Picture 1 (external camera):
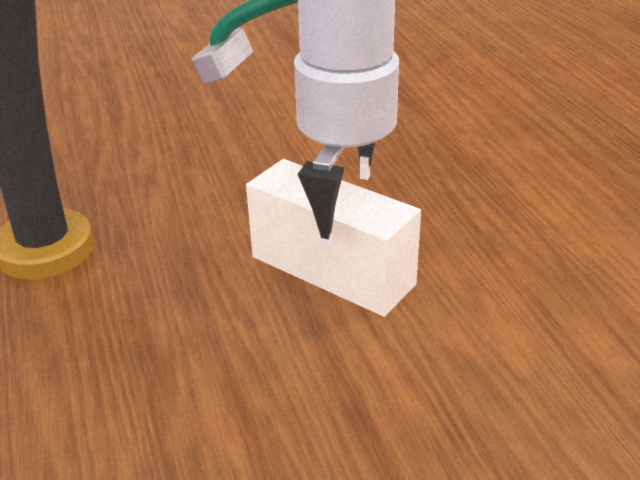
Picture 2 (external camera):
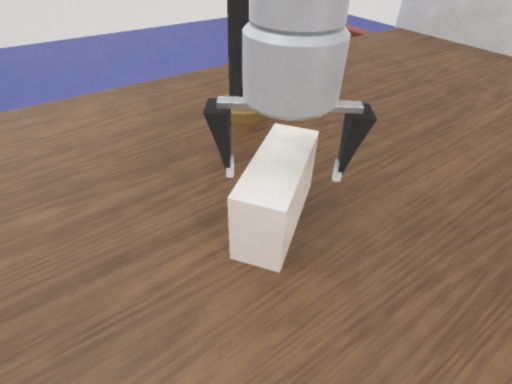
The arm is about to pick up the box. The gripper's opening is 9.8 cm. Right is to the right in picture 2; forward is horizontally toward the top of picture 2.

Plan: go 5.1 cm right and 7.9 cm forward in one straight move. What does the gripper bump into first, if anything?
The box
